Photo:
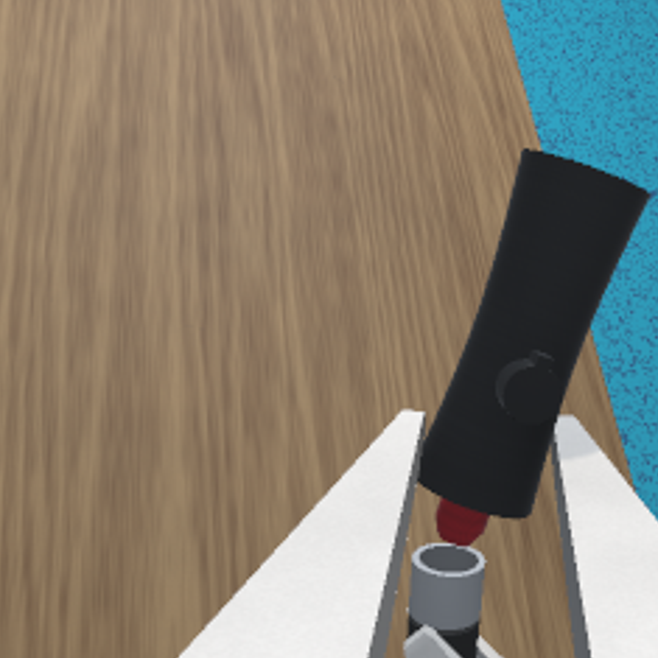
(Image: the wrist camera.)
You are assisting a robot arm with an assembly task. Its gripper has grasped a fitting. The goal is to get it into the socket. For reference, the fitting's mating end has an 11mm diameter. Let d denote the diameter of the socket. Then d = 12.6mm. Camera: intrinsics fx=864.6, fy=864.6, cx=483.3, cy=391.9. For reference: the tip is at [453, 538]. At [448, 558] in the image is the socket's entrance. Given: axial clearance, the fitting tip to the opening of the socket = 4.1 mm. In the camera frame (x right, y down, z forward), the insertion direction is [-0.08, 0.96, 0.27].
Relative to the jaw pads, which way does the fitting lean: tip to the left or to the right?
Left

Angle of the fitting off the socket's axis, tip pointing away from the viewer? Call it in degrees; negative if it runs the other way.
-6

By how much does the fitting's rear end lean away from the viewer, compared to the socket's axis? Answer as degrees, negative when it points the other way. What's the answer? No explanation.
6

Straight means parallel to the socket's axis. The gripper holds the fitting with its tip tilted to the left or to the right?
The tip is tilted to the left.

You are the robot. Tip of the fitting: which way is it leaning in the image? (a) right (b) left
b

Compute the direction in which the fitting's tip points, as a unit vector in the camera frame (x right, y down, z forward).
[-0.33, 0.93, 0.16]

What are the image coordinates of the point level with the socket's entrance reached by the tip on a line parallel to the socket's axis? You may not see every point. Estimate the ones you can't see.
[452, 556]
